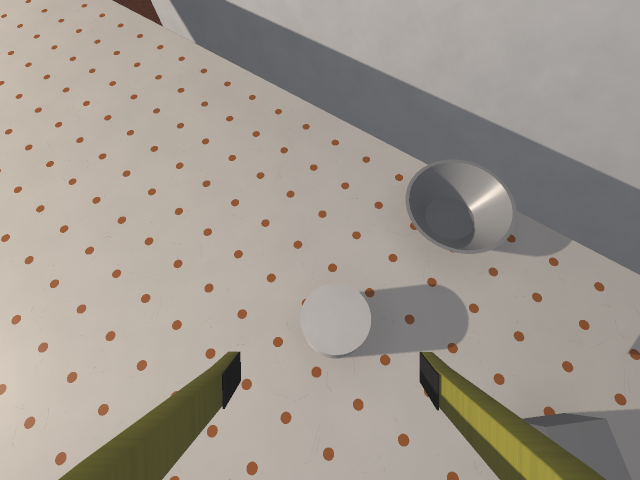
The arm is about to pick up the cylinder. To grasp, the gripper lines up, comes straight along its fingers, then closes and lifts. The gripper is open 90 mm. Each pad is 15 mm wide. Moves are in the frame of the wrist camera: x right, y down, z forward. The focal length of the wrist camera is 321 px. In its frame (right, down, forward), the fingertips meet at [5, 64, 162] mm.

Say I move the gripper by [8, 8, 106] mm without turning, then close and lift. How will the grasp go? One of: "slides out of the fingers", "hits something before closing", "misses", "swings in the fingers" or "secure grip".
secure grip
